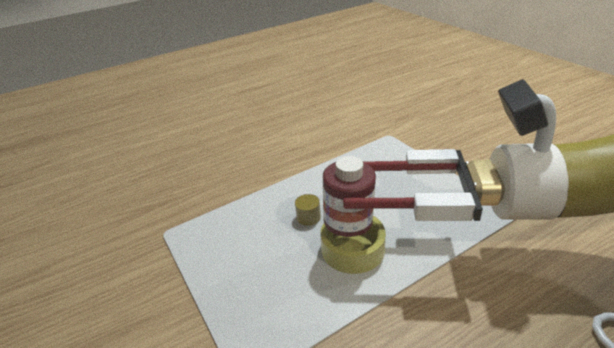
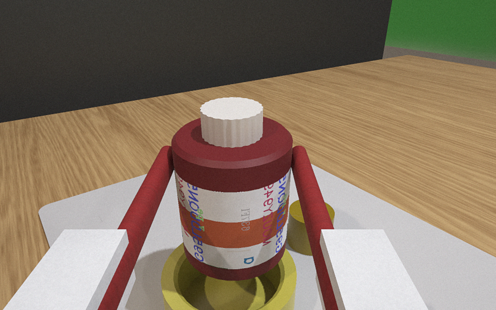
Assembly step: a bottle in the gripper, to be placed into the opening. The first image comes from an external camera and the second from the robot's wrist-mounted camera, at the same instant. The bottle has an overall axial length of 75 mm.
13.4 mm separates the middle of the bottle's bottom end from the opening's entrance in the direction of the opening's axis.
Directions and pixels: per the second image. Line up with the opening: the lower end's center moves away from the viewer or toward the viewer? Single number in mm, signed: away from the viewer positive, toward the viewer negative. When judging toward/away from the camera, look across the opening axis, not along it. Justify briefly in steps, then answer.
The second image: lower end at (235, 243), opening at (229, 269)
The first image: lower end at (347, 220), opening at (352, 231)
Let g be the gap along the axis, d the offset away from the second image's camera, and s the offset to the right in the second image
s ≈ 3.4 mm
In the second image it looks 12.8 mm out along the axis: 0.71 g + 0.7 d - 0.01 s = 12.8
In the first image it looks -4.8 mm across the axis (right is positive): -1.0 d - 0.04 s = -4.8
Solving: g = 13.5 mm, d = 4.7 mm
Answer: -4.7
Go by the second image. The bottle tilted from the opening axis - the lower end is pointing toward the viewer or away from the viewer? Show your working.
Lower end at (235, 243)
50 mm back along its center line: (233, 159)
If it were straight, that would be at (233, 157)
The difference has a component of 2.1 px toward the viewer
At about 0.99 px/mm, that's 2.1 / 0.99 = 2.1 mm
Its rear end leans asin(2.1 / 50) = 2° that way, so its lower end points away from the viewer
Answer: Away
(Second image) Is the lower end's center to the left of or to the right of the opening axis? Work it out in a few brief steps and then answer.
Lower end at (235, 243), opening at (229, 269)
Gap along the axis ≈ 13.4 mm
Pushed straight in, it lands at (235, 262)
Its miss has a component of 6.3 px to the right
Scale that way ≈ 1.88 px/mm
Offset = 6.3 / 1.88 = 3.4 mm
Answer: Right
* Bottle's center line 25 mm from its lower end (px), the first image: (348, 203)
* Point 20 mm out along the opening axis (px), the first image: (352, 218)
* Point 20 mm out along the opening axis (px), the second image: (228, 239)
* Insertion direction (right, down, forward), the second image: [0.00, 0.90, 0.44]
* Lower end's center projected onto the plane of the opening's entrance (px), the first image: (348, 229)
